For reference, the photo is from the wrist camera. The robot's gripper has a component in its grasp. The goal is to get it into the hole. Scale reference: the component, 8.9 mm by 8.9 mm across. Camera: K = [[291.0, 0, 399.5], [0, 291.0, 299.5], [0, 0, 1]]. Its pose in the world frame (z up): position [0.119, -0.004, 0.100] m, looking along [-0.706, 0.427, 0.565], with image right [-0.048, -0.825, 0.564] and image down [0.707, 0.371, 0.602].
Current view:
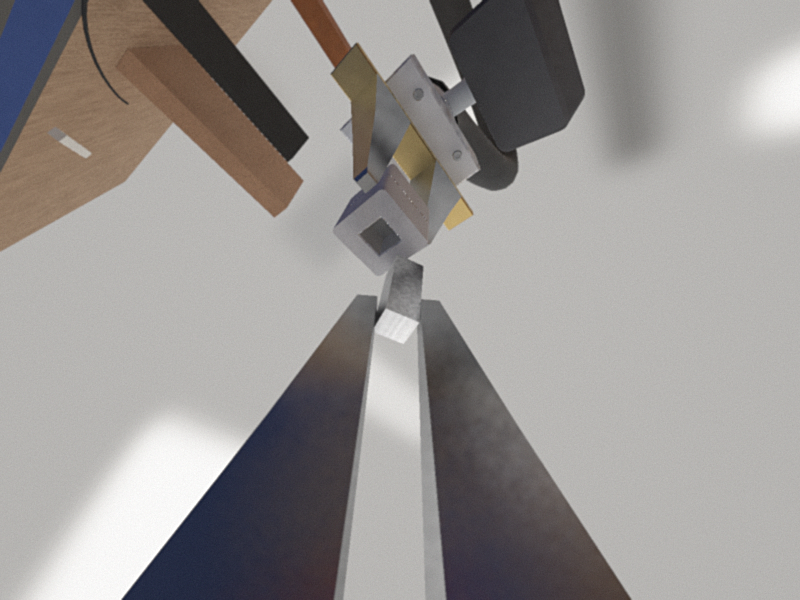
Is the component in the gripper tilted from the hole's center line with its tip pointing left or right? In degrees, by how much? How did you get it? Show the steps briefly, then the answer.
Tip at (404, 270)
20 mm back along its center line: (397, 313)
If it were straight, that would be at (397, 314)
The difference has a component of 0.6 px left
At about 3.85 px/mm, that's 0.6 / 3.85 = 0.2 mm
Its rear end leans asin(0.2 / 20) = 1° that way, so its tip points right
Answer: 1 degree right
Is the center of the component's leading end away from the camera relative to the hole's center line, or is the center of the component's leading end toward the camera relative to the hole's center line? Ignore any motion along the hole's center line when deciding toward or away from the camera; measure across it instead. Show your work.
Tip at (404, 270), hole at (380, 237)
Gap along the axis ≈ 3.7 mm
Pushed straight in, it lands at (405, 264)
Its miss has a component of 20.2 px away from the camera
Scale that way ≈ 2.75 px/mm
Offset = 20.2 / 2.75 = 7.3 mm
Answer: Away
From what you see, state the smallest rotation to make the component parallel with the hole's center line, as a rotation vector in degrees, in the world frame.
[0, -1, 0]
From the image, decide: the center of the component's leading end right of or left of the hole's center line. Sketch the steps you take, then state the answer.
Tip at (404, 270), hole at (380, 237)
Gap along the axis ≈ 3.7 mm
Pushed straight in, it lands at (405, 264)
Its miss has a component of 30.5 px right
Scale that way ≈ 3.21 px/mm
Offset = 30.5 / 3.21 = 9.5 mm
Answer: Right
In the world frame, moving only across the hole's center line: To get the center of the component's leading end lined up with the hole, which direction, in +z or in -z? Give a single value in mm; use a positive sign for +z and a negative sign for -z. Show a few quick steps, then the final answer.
Move right ≈ -9.5 mm, along [0.06, -0.70, 0.71]
Move away from the camera ≈ -7.3 mm, along [0.06, 0.72, 0.69]
z: -9.5 × 0.71 + -7.3 × 0.69 = -11.8 mm
Answer: -11.8
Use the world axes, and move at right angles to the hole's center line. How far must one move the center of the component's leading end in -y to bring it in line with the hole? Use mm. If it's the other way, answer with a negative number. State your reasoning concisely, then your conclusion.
Move right ≈ -9.5 mm, along [0.06, -0.70, 0.71]
Move away from the camera ≈ -7.3 mm, along [0.06, 0.72, 0.69]
y: -9.5 × -0.7 + -7.3 × 0.72 = 1.4 mm
Answer: -1.4
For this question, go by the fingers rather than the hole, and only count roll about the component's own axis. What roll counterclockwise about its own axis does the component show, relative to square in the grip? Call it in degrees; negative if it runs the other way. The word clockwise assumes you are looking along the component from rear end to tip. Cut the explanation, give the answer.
-20
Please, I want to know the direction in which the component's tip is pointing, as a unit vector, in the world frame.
[-0.99, 0.01, 0.11]
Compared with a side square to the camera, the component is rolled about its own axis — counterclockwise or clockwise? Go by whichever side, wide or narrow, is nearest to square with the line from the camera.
Clockwise
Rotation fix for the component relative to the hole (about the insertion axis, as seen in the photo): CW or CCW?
CW
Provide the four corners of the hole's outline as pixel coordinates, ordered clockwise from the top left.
(358, 234), (381, 217), (401, 240), (379, 255)
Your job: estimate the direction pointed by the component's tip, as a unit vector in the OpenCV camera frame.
[0.10, -0.64, 0.76]
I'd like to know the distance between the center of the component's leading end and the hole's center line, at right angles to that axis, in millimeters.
12.0
